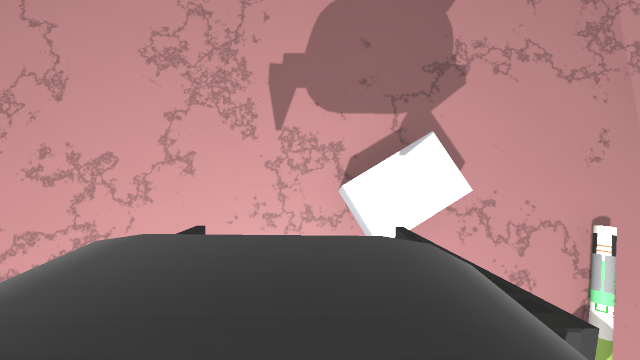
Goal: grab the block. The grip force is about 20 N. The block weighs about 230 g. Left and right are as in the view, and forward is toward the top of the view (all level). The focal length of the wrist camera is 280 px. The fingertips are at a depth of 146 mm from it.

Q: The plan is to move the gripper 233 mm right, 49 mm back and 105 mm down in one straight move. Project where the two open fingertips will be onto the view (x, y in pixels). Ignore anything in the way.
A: (518, 282) and (632, 283)

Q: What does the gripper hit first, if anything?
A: Nothing
